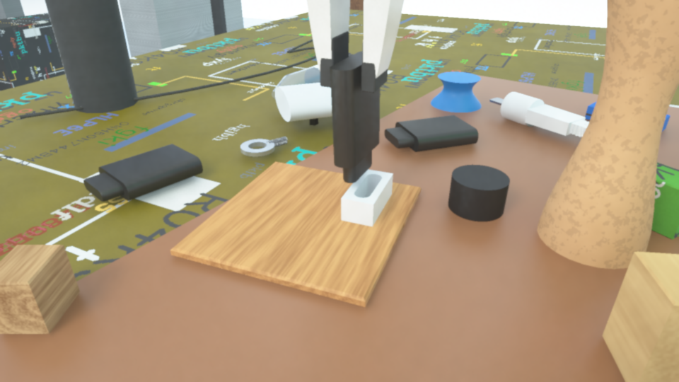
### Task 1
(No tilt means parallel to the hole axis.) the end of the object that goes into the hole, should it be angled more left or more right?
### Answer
left
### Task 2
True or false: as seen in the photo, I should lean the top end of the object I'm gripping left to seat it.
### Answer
False
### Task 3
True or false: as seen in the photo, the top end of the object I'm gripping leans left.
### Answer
True
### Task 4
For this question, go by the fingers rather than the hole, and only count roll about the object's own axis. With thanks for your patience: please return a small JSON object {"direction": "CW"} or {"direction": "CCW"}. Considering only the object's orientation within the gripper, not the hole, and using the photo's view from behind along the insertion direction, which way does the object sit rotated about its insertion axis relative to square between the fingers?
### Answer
{"direction": "CW"}
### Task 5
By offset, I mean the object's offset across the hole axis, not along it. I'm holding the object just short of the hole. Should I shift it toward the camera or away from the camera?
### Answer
I should shift it toward the camera.
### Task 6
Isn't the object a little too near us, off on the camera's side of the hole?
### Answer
No
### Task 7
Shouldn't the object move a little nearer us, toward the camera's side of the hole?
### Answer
Yes
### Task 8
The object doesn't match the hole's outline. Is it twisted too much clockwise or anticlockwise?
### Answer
clockwise
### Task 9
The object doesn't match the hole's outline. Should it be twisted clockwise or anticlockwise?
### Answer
anticlockwise
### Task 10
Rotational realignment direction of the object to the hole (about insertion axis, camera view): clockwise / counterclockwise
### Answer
counterclockwise
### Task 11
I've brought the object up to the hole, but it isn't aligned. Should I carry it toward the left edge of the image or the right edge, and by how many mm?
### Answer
The right edge, 5.0 mm
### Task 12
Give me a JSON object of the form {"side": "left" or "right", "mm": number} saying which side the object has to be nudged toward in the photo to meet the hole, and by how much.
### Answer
{"side": "right", "mm": 5.0}
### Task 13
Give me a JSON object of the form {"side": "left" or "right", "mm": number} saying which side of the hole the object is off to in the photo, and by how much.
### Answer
{"side": "left", "mm": 5.0}
